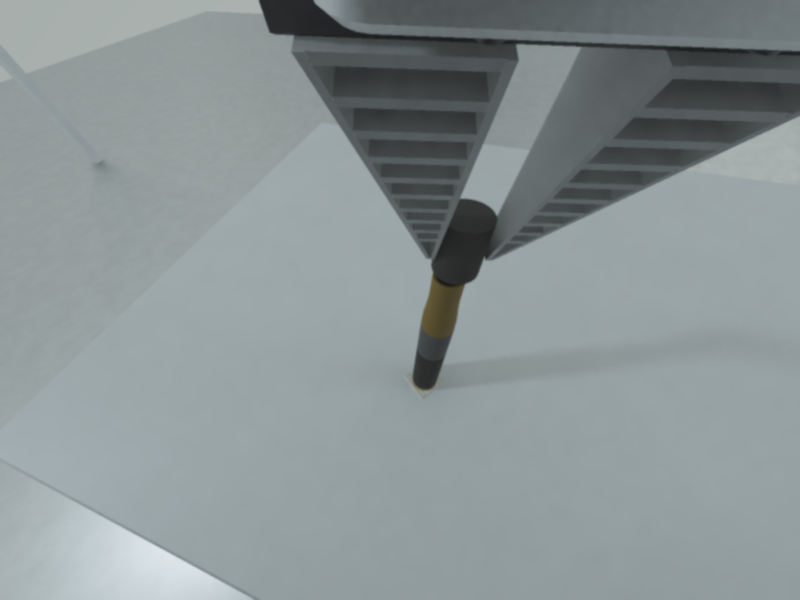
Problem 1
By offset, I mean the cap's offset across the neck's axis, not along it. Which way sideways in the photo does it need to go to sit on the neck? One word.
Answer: left
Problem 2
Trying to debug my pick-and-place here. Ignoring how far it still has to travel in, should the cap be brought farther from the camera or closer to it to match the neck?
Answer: Closer
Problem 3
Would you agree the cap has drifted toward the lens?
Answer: No
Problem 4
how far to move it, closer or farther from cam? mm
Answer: closer, 1.8 mm
